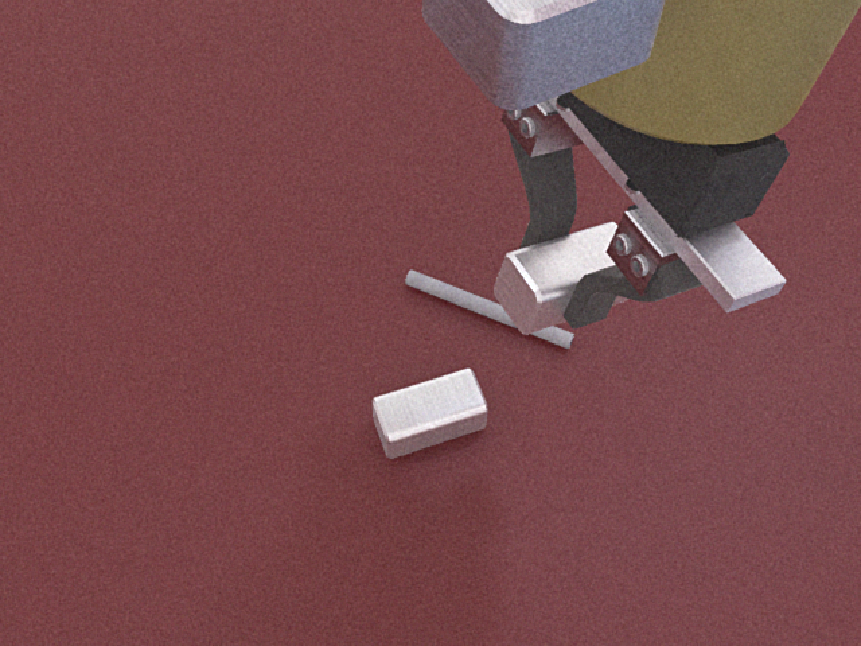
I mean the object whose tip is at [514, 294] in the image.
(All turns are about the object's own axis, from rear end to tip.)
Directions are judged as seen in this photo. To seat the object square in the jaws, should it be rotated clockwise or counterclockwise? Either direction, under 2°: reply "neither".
neither
